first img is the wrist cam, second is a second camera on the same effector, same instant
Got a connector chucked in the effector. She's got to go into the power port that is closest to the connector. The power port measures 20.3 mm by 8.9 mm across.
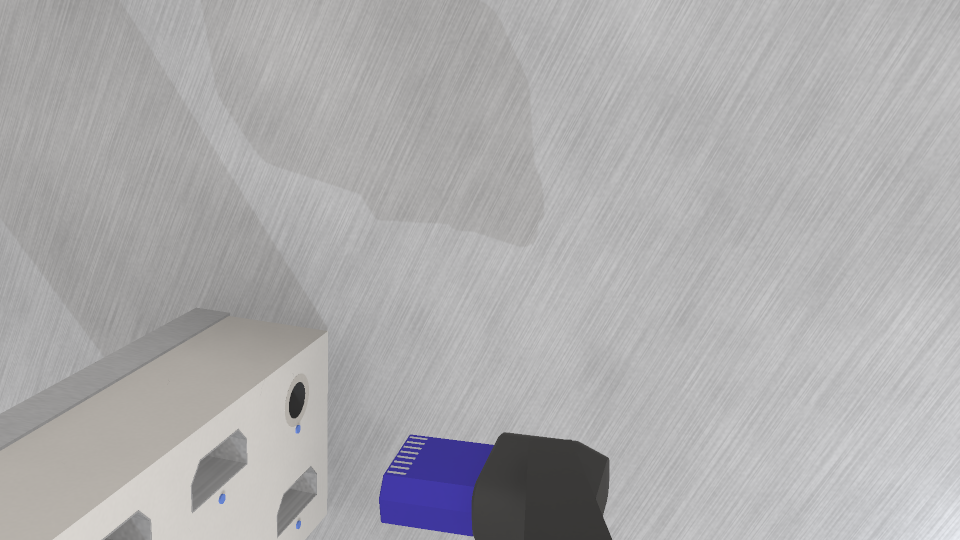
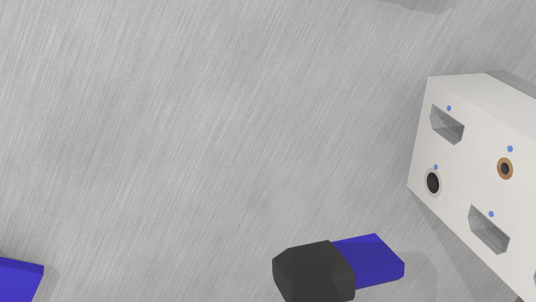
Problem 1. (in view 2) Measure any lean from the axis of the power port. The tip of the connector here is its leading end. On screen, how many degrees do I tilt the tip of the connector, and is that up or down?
3°, down

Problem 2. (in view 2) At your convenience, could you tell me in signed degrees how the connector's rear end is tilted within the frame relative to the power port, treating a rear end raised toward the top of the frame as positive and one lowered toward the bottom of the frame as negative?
-3°

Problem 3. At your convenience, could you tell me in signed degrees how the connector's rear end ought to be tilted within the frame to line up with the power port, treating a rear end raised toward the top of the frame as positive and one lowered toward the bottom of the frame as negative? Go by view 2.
+3°

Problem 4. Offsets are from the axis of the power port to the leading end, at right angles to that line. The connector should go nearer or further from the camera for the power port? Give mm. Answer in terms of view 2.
Nearer, 4.3 mm.

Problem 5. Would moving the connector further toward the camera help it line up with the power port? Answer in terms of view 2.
Yes

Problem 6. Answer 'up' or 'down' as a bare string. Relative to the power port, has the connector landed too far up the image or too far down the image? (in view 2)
down

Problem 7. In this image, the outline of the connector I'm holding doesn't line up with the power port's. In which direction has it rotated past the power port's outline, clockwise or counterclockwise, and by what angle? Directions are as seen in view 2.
Counterclockwise, 7°.

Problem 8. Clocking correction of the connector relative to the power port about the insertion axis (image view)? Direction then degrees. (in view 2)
CW 7 deg

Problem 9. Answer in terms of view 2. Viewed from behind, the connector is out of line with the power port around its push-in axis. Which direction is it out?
Counterclockwise

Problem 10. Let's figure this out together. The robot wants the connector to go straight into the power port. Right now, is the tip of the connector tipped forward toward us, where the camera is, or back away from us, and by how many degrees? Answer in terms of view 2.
Forward toward us, 2 degrees.

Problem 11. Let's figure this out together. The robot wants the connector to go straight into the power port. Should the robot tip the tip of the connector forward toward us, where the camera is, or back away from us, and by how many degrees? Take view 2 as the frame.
Back away from us, 2 degrees.

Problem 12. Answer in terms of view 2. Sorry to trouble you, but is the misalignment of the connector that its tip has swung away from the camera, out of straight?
No
